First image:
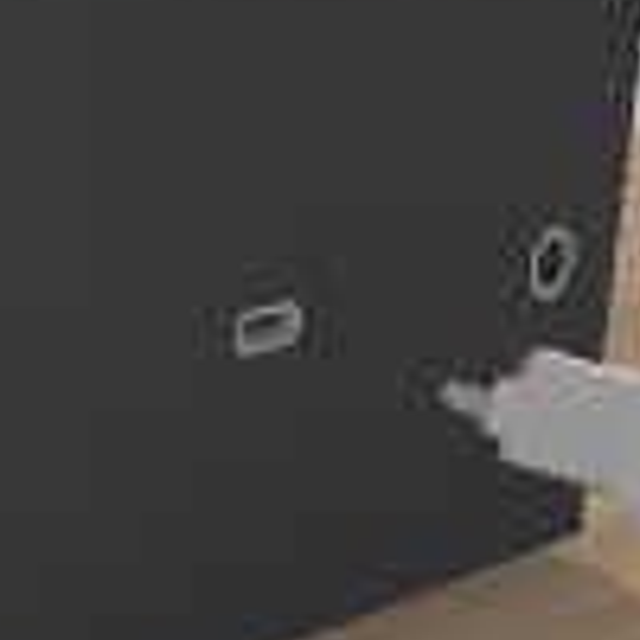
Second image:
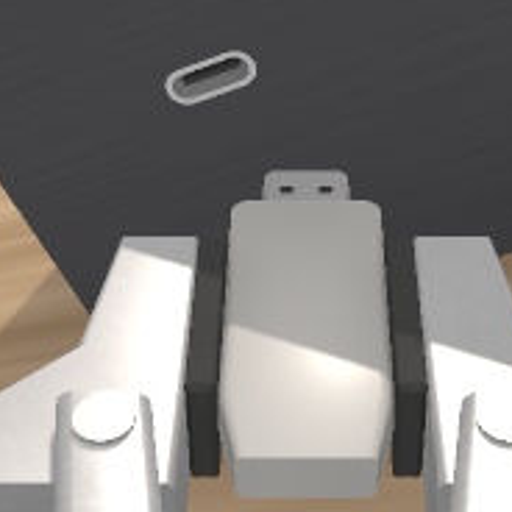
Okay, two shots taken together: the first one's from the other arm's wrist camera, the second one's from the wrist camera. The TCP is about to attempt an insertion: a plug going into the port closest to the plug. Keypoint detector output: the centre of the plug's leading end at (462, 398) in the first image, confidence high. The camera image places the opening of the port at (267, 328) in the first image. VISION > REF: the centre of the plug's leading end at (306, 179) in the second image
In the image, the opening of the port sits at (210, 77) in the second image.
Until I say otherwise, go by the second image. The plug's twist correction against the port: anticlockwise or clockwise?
The twist correction is anticlockwise.

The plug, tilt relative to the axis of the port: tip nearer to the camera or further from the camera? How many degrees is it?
0°

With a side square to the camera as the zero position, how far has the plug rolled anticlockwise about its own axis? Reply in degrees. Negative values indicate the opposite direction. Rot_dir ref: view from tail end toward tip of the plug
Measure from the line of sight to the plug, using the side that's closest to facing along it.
0
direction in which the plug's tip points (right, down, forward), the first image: [-0.81, -0.22, 0.54]
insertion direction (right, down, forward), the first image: [-0.81, -0.22, 0.54]
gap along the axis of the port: 18 mm
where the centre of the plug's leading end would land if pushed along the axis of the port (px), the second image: (306, 81)
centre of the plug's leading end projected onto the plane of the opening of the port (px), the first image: (320, 355)
